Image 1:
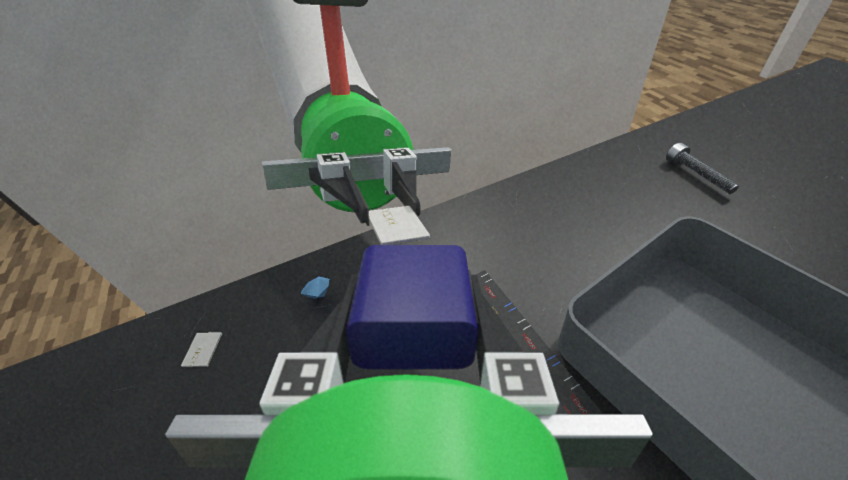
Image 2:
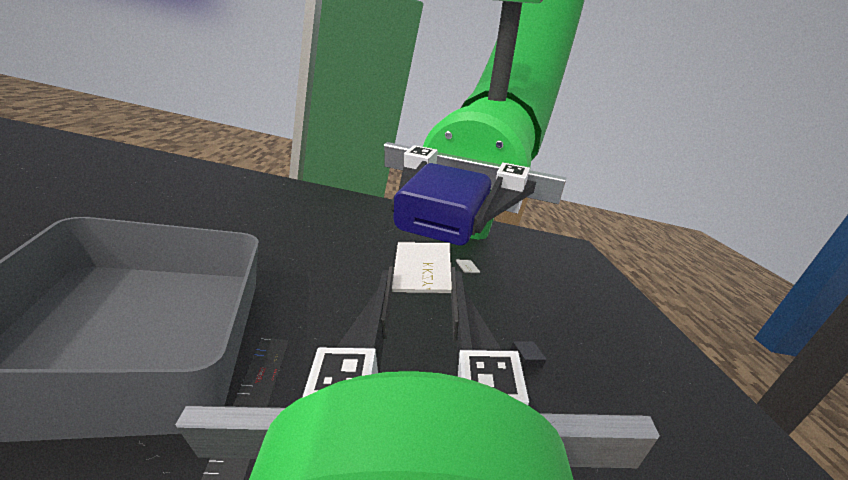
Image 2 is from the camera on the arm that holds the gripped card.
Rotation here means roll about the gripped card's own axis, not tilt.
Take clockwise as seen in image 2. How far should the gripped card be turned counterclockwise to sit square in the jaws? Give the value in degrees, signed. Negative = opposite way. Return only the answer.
0
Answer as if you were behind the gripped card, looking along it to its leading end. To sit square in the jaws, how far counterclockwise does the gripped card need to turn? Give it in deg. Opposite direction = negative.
0
